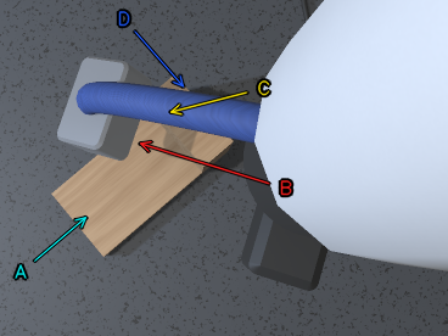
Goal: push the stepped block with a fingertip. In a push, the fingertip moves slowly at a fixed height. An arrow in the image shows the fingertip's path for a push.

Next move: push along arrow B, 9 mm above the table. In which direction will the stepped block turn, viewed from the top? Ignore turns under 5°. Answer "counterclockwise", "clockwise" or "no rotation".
counterclockwise
